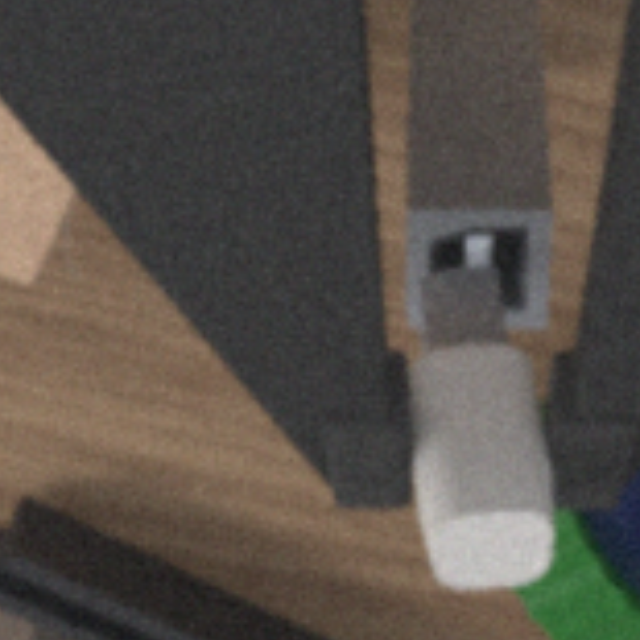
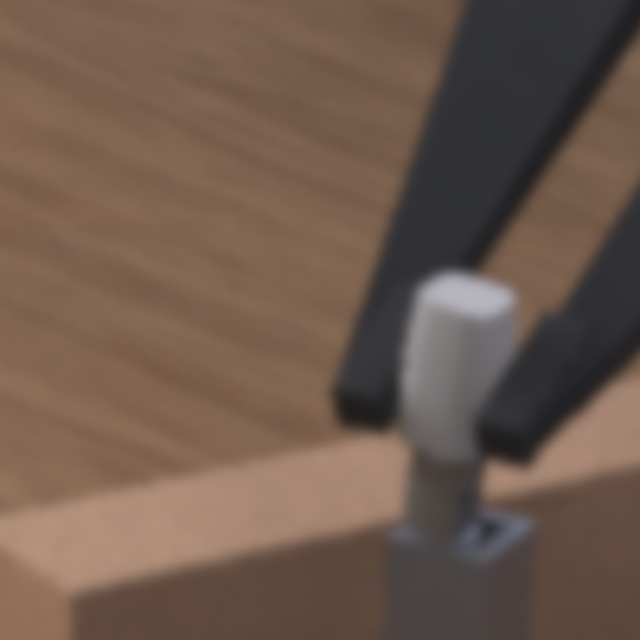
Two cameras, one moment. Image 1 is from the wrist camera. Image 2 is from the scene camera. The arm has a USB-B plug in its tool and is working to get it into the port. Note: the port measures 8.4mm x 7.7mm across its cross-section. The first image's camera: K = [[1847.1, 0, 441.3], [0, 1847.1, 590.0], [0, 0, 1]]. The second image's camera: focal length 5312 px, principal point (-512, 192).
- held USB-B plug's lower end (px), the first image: (456, 298)
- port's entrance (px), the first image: (478, 270)
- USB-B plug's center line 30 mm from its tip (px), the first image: (490, 534)
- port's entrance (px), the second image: (462, 529)
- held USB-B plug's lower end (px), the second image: (437, 529)
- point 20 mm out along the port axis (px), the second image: (470, 378)
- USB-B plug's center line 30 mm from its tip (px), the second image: (465, 309)
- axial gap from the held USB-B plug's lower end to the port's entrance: 0.6 mm
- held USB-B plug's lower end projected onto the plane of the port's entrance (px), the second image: (436, 533)
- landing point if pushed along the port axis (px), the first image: (456, 294)
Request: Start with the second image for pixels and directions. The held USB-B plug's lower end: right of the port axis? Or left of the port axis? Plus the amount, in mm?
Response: left, 3.1 mm
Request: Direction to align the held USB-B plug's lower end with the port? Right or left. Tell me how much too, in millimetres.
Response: right, 3.1 mm
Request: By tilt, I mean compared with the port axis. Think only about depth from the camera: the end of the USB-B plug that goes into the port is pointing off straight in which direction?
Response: Away from the camera
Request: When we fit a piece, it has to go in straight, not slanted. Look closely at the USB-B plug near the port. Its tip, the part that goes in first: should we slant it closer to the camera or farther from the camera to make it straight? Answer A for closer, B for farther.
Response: A
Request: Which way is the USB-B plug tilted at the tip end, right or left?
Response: Left
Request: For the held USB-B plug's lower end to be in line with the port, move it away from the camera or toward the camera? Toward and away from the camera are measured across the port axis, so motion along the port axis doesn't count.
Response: away
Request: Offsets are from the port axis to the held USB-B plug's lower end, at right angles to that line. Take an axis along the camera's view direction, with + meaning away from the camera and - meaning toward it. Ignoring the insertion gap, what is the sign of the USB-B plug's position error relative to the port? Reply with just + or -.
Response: -
